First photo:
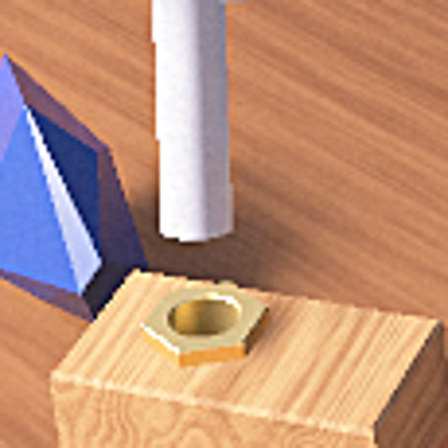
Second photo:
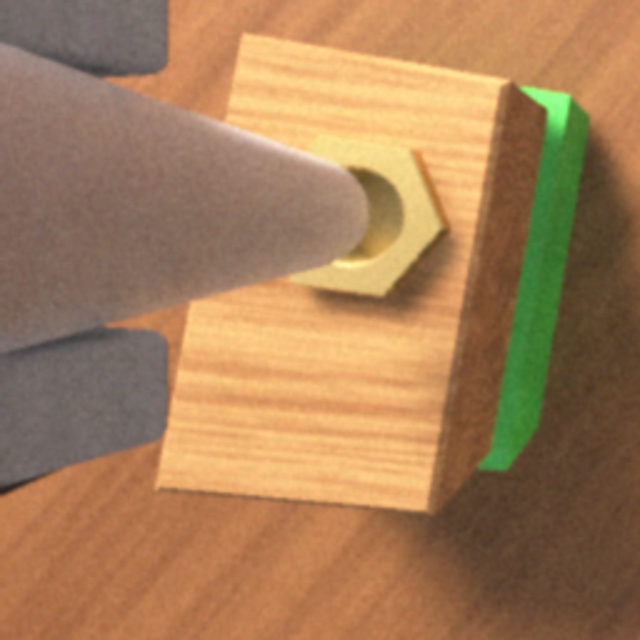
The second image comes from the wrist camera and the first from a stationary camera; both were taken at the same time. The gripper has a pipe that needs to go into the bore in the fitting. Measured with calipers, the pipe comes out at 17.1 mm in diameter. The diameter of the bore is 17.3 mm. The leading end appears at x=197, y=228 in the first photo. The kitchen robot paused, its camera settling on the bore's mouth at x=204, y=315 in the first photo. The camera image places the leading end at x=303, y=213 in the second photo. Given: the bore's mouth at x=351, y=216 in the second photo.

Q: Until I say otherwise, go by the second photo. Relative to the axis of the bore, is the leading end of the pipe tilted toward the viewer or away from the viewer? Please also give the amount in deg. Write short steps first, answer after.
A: If it were straight, the pipe would be seen about 27° from end-on
It's seen about 12° from end-on
Its rear end leans 27 - 12 = 15° toward the viewer, so its leading end points away from the viewer
So: Away, 15°
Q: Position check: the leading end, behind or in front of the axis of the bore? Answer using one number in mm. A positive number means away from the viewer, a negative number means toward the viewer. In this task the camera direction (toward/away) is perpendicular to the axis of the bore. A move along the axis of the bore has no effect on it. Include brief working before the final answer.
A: The second photo: leading end at x=303, y=213, bore at x=351, y=216
The first photo: leading end at x=197, y=228, bore at x=204, y=315
Let g be the gap along the axis, d the offset away from the second photo's camera, and s the offset downward in the second photo
s ≈ -0.4 mm
In the second photo it looks 6.1 mm out along the axis: 0.41 g + 0.91 d = 6.1
In the first photo it looks 21.3 mm out along the axis: 0.83 g - 0.53 d - 0.19 s = 21.3
Solving: g = 23.2 mm, d = -3.7 mm
So: -3.7
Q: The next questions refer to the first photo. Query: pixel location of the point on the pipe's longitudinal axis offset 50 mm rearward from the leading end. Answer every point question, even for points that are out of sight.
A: x=190, y=29
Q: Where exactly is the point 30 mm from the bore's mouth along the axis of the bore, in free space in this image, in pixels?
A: x=192, y=213
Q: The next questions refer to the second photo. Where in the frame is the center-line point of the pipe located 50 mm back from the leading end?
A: x=158, y=207
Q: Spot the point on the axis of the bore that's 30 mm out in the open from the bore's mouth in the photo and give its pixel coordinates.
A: x=247, y=216
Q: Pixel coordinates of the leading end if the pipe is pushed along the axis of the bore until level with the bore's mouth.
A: x=373, y=213
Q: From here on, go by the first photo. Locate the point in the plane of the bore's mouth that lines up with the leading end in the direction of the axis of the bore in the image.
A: x=206, y=307
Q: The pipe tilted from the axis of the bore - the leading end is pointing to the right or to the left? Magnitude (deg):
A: Left, 5°
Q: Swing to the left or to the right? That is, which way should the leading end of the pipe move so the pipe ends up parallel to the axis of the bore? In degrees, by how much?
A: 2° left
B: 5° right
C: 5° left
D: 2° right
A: B
